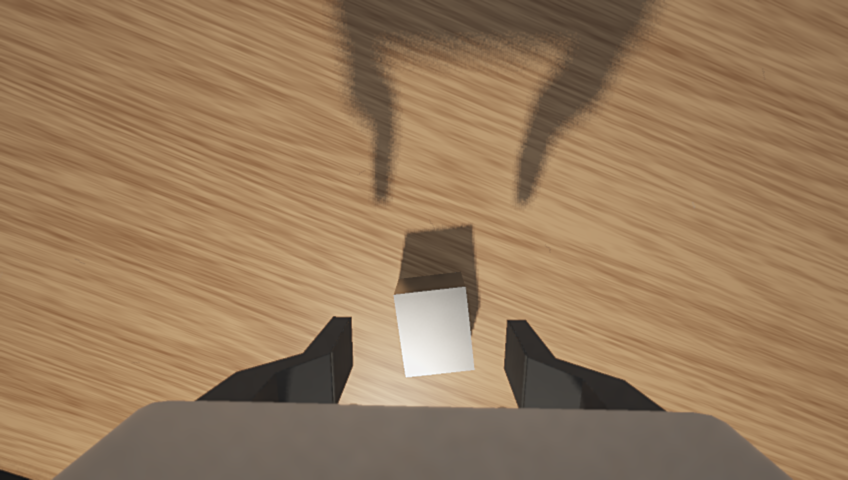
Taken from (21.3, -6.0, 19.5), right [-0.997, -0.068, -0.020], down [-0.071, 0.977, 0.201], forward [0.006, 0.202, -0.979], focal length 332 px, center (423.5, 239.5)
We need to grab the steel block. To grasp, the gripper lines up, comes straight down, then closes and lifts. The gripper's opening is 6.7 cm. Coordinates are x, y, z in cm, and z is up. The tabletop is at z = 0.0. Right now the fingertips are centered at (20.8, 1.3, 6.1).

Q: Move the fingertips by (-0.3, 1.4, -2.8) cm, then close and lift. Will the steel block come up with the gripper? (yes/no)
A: no

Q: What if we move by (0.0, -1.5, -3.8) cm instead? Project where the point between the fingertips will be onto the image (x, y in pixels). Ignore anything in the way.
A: (431, 282)

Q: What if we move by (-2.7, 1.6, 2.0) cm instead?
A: (493, 409)

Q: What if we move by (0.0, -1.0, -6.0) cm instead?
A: (430, 278)

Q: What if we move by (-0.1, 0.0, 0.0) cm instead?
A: (429, 343)
